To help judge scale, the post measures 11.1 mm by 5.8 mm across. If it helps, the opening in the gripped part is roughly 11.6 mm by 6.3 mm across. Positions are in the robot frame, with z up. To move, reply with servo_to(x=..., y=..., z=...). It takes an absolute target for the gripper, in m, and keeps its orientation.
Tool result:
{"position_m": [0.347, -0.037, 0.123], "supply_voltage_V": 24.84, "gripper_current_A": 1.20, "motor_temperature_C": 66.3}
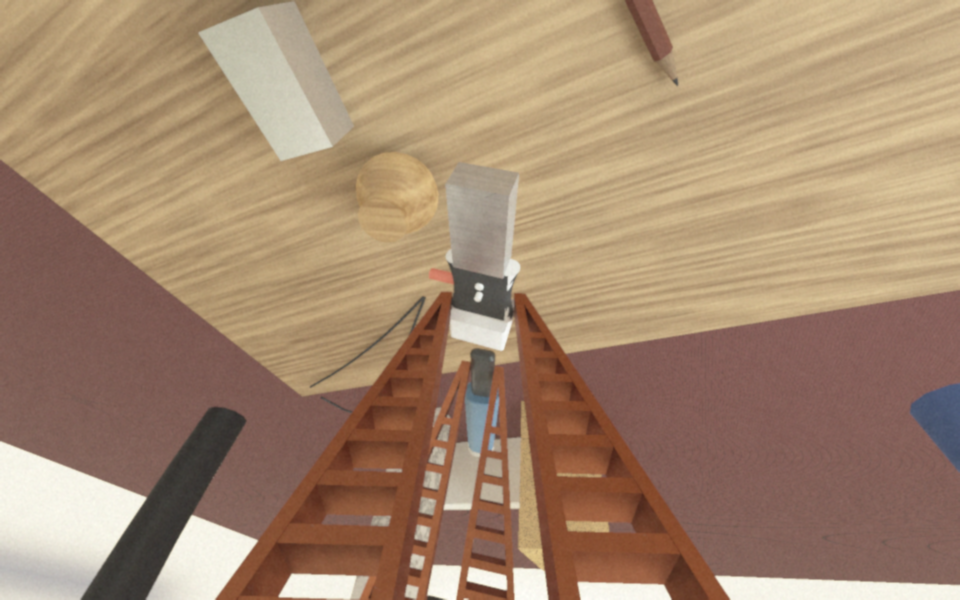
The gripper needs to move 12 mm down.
servo_to(x=0.347, y=-0.037, z=0.111)
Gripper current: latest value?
1.20 A
